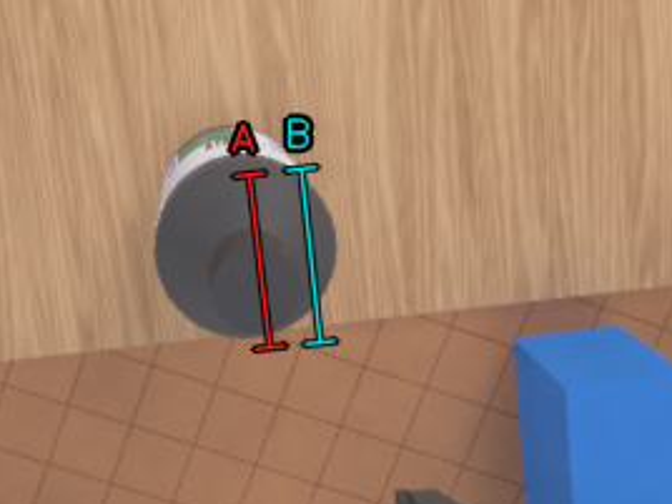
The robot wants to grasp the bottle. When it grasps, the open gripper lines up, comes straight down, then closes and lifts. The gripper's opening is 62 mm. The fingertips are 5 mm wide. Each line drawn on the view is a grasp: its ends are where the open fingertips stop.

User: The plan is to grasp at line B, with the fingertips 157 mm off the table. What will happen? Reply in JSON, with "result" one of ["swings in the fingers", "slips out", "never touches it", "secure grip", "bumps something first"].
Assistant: {"result": "slips out"}
